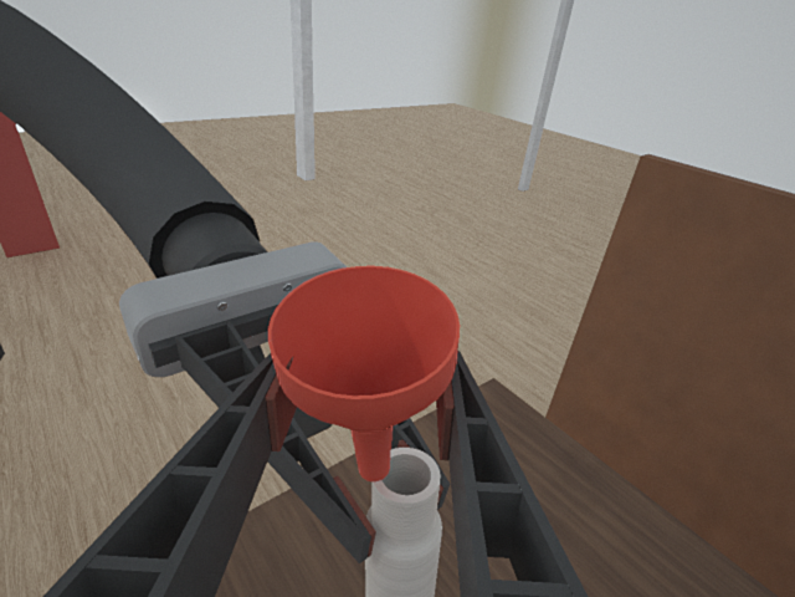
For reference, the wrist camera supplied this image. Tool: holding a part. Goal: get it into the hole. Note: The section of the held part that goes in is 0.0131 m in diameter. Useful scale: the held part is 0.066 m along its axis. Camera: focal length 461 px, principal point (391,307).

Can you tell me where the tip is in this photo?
(374,467)
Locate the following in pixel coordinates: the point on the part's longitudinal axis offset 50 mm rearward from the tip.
(367,367)
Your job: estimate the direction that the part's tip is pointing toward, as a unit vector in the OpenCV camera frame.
[0.01, 0.75, 0.66]
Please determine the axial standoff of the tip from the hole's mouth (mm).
1.2 mm
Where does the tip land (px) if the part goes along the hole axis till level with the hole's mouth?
(374,469)
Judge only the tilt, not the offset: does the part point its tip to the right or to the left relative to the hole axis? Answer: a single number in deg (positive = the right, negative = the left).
1
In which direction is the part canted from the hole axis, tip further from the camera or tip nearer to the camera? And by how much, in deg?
further, 11°
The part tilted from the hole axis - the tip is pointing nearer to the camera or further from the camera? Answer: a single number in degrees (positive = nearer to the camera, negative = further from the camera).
-11
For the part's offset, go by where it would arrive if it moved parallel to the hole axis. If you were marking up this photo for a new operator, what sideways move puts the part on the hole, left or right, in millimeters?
Right, 10.6 mm
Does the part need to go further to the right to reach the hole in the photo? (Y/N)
Y
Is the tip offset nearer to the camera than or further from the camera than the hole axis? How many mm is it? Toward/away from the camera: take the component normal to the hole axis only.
further, 1.4 mm
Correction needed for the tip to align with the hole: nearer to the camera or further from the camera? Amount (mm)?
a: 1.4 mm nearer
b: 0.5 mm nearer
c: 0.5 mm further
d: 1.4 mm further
a
